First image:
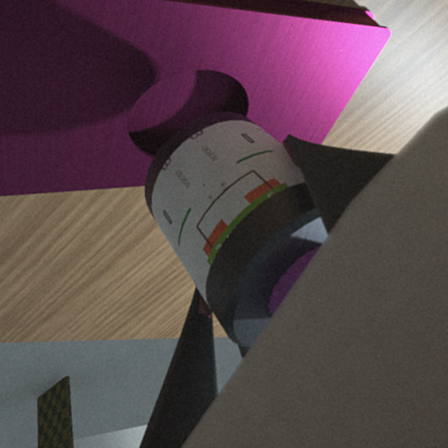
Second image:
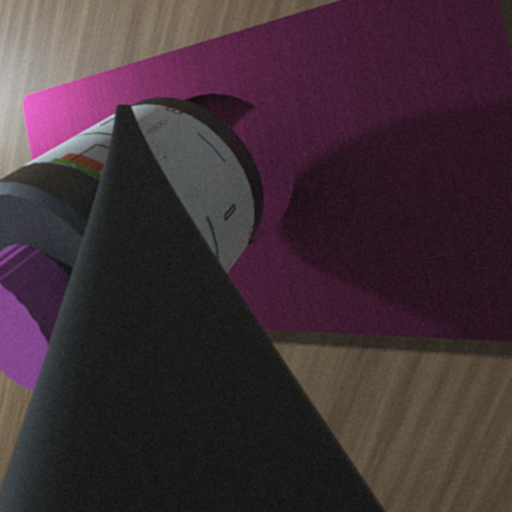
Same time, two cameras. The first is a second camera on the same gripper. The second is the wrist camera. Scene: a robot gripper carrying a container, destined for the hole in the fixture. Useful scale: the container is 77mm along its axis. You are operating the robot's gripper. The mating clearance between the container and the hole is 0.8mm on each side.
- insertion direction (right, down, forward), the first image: [-0.31, -0.69, 0.65]
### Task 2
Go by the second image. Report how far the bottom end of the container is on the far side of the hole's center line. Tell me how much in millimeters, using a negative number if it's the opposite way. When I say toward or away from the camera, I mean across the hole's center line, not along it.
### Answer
-1.0
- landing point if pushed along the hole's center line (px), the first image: (188, 121)
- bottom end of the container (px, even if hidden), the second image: (178, 179)
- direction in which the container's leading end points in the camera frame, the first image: [-0.51, -0.45, 0.73]
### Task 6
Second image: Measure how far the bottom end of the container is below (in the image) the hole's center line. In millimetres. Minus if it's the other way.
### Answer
-0.9
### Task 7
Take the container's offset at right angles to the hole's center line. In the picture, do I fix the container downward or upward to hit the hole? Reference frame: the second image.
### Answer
Fix it downward in the picture.
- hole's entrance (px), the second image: (211, 172)
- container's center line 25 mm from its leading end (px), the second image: (137, 216)
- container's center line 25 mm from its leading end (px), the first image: (237, 205)
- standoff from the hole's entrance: 30.5 mm
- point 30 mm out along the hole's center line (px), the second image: (177, 182)
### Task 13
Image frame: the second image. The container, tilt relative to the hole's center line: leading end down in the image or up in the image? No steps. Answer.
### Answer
up
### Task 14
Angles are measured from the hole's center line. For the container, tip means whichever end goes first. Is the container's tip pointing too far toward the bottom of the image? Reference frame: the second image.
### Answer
No
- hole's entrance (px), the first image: (190, 119)
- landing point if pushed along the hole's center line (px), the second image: (213, 169)
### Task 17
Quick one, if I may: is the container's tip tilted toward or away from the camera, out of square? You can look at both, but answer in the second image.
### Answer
Toward
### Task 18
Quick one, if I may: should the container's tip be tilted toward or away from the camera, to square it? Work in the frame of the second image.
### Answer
Away
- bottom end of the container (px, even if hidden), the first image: (206, 170)
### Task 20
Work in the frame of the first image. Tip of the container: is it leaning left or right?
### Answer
Left.
